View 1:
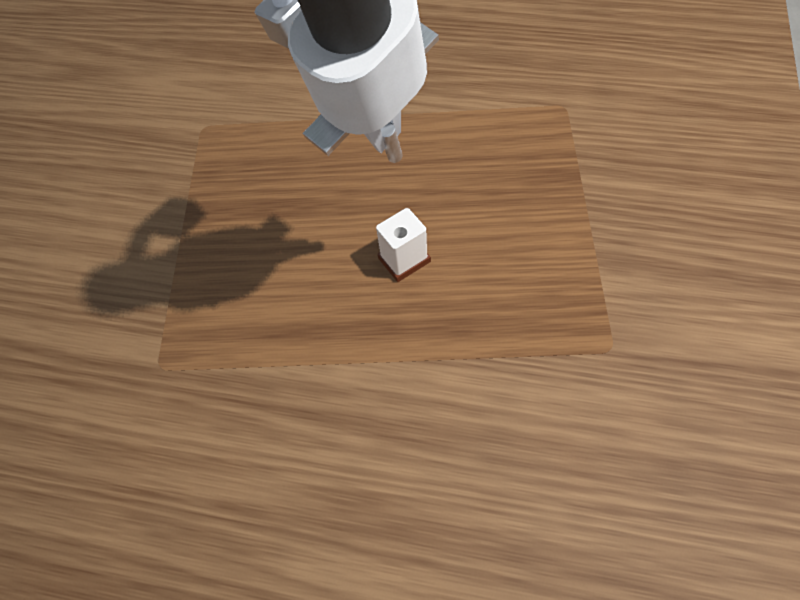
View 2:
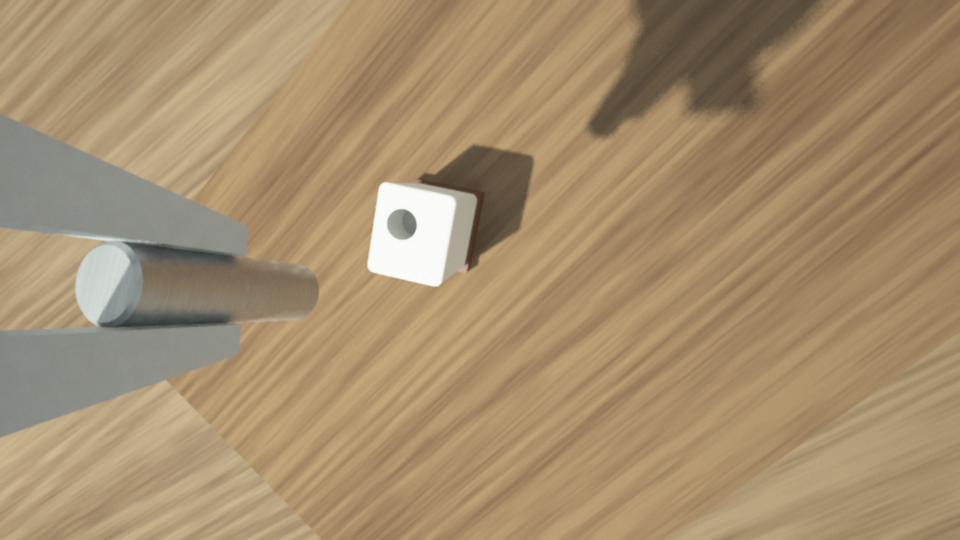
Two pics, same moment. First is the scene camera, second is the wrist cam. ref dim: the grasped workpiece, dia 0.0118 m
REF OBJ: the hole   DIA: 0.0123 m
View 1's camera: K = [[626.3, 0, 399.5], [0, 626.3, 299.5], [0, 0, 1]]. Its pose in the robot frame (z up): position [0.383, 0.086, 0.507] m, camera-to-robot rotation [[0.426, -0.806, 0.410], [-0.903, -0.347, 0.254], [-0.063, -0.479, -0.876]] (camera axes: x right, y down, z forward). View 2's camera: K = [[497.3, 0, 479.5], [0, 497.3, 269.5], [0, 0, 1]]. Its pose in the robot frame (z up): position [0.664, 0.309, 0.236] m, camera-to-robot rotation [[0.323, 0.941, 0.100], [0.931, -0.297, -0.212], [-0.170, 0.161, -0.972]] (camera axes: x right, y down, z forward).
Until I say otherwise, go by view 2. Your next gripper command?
Swing the grasped workpiece's back end 14° down in the image and 3° toward the camera, pivoting on its tip. Shift the grasped workpiece 9 mm up in the image and 3 mm away from the camera. Then guide it straight in.
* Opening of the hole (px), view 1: x=400, y=232
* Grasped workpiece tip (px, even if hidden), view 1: x=395, y=156
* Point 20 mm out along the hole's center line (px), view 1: x=399, y=219
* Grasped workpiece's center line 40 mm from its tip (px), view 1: x=386, y=129
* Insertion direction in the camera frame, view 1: [0.06, 0.48, 0.88]
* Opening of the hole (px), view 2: x=401, y=224
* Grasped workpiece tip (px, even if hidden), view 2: x=296, y=292
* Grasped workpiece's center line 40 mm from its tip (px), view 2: x=109, y=283
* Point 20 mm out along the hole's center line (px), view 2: x=382, y=228
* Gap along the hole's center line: 87 mm
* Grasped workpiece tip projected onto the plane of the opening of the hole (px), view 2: x=417, y=245
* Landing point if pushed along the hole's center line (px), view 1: x=401, y=223
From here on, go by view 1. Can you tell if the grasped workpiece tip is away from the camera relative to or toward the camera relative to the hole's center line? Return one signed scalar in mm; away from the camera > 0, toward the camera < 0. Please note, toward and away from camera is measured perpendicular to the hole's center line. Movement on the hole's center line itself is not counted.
10
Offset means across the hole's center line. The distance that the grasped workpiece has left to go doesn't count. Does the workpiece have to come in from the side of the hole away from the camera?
Yes
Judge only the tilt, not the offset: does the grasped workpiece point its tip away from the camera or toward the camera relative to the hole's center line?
Away
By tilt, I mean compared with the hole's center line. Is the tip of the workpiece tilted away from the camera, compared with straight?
Yes
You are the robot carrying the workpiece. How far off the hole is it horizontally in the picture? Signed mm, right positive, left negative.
+2 mm
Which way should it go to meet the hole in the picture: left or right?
Left
